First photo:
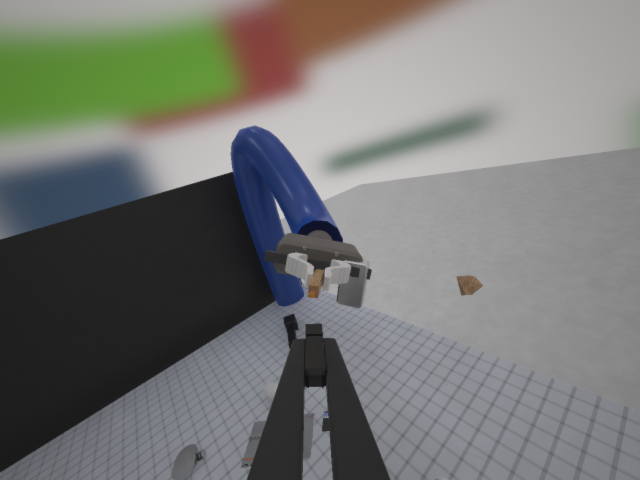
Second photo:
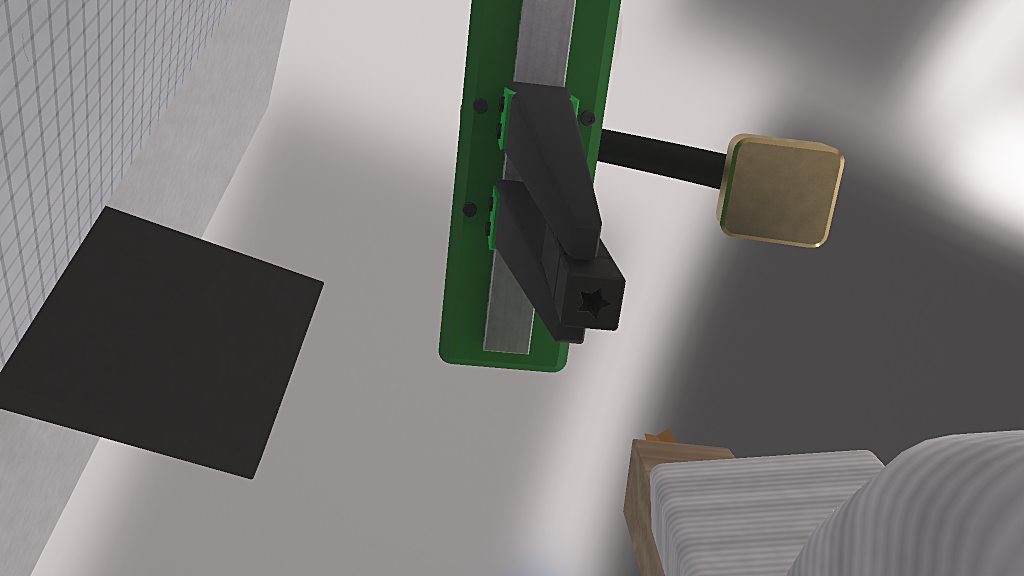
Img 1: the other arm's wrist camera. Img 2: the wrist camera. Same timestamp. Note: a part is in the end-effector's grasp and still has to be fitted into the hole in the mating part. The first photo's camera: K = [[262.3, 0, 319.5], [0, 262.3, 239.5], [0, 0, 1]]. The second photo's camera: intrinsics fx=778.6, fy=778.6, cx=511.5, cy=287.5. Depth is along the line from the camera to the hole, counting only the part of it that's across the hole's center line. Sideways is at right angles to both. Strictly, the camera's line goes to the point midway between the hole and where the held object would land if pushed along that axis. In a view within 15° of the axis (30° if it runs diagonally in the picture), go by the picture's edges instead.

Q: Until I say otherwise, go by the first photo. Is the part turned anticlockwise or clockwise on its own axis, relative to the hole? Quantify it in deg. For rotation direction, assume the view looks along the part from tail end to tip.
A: 0.9° anticlockwise
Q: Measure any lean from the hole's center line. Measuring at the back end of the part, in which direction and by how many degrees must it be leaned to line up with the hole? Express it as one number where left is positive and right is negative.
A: +8.5°
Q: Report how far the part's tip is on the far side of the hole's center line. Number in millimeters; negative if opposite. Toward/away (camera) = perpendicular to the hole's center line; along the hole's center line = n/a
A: -0.9
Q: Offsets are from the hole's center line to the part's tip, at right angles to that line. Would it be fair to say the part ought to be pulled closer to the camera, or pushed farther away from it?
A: pushed
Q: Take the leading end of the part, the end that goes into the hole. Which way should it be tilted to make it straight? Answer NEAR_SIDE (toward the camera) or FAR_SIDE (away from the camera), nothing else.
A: FAR_SIDE
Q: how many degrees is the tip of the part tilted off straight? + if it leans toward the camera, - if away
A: +4.7°
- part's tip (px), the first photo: (311,296)
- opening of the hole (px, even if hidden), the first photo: (313,330)
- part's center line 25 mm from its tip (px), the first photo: (315,285)
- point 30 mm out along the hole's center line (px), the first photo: (313,306)
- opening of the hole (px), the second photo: (593,302)
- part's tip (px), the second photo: (658,445)
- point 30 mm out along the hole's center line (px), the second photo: (628,382)
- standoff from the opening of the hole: 43.9 mm
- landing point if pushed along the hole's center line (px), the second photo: (597,308)
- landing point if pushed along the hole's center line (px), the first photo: (312,329)
